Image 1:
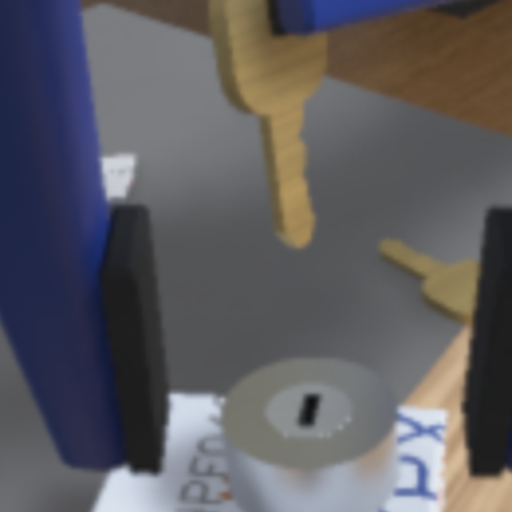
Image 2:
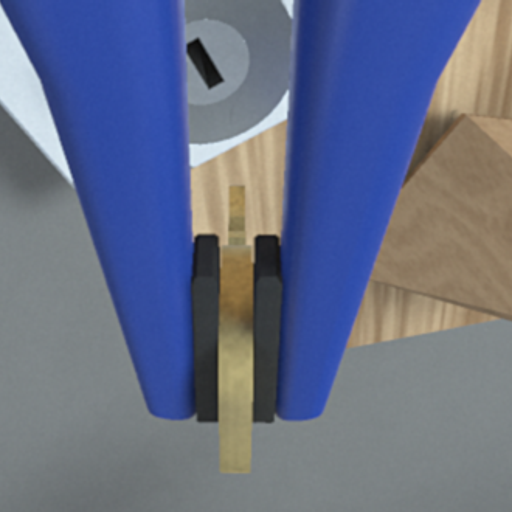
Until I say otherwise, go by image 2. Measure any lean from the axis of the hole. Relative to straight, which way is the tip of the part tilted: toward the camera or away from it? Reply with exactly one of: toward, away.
away
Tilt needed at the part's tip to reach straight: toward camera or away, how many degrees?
Toward, 8°
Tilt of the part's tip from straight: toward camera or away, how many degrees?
Away, 8°
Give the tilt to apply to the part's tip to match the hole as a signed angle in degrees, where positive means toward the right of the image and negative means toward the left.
-8°
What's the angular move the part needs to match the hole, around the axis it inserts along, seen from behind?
27 degrees counterclockwise
